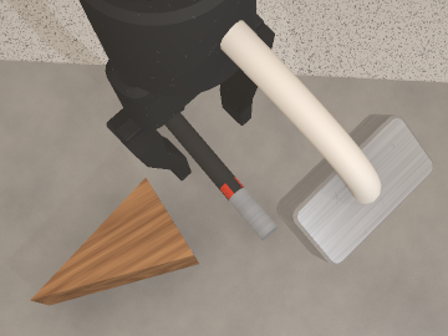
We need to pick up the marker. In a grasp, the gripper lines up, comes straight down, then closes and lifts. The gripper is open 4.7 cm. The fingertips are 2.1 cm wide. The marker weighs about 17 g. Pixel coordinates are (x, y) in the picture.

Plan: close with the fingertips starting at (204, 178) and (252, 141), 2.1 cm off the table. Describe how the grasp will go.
The fingers miss it, and close on air.
